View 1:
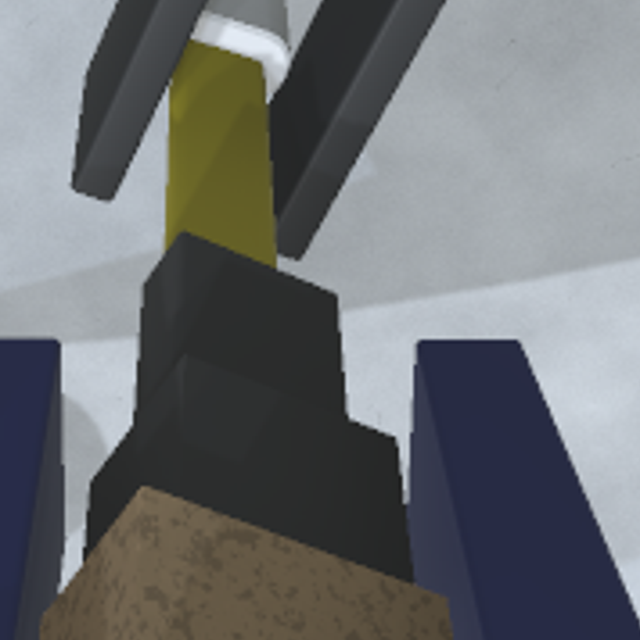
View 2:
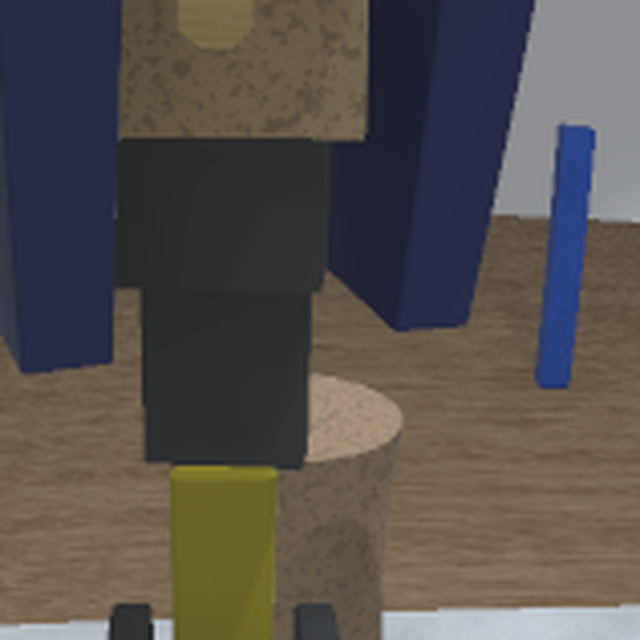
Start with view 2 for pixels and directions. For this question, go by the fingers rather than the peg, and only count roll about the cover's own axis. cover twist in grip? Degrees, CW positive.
+27.8°
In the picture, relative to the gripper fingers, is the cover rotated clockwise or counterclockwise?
It's rotated clockwise.
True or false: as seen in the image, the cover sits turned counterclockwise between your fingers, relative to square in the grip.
False
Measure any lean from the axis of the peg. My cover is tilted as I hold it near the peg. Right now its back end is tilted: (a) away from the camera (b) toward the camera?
a
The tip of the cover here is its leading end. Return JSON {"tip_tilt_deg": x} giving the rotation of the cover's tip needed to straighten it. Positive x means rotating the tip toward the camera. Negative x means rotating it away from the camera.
{"tip_tilt_deg": -2.5}
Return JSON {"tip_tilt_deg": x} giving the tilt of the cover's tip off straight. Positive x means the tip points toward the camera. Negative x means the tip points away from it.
{"tip_tilt_deg": 2.5}
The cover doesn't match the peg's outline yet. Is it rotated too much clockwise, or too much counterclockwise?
It's rotated too much clockwise.
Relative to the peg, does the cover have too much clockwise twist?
Yes.
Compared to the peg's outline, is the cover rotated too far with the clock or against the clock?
with
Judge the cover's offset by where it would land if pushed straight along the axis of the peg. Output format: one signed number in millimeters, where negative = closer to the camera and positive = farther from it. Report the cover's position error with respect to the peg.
-5.5
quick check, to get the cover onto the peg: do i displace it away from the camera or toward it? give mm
away from the camera, 5.5 mm
